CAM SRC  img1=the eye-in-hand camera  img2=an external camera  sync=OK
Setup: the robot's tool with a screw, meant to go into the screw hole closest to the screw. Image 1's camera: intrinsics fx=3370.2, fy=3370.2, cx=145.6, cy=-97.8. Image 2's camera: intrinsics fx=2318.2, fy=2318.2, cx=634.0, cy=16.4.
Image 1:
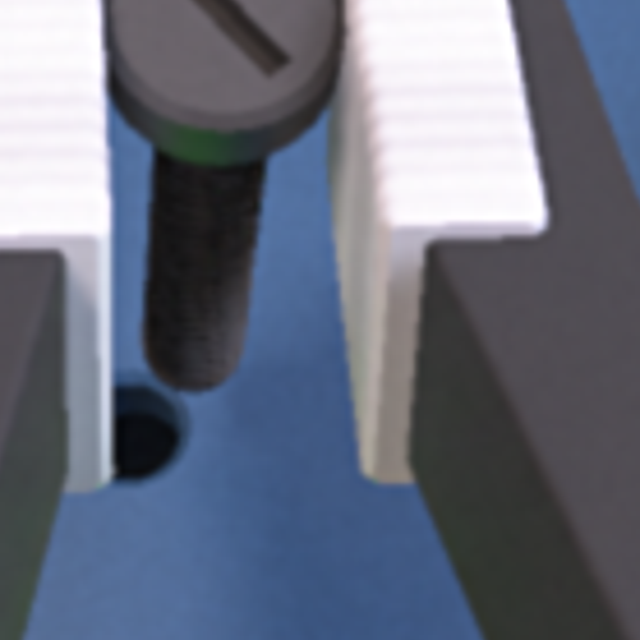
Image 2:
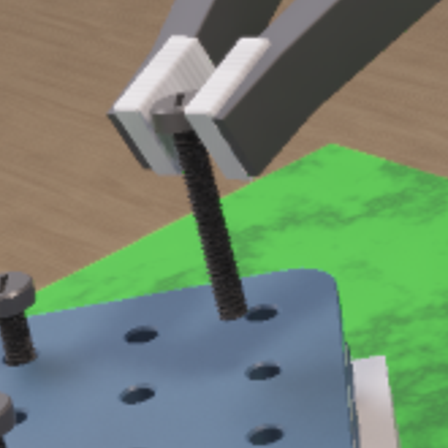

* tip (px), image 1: (192, 346)
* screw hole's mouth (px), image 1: (128, 428)
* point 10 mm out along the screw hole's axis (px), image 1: (113, 366)
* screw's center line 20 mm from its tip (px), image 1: (204, 211)
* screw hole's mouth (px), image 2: (264, 370)
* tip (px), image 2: (234, 314)
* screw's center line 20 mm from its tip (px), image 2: (209, 218)
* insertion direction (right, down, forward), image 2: [0.12, 0.92, 0.36]
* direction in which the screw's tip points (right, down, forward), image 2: [0.18, 0.94, 0.28]
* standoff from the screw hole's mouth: 11 mm
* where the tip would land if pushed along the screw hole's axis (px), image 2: (244, 366)
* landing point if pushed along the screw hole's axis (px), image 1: (204, 417)

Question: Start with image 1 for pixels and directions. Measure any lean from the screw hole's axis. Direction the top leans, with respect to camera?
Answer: Toward the camera.

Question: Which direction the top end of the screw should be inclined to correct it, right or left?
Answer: It should be inclined to the left.

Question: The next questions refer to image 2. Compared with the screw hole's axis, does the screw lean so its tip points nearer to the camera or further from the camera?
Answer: nearer
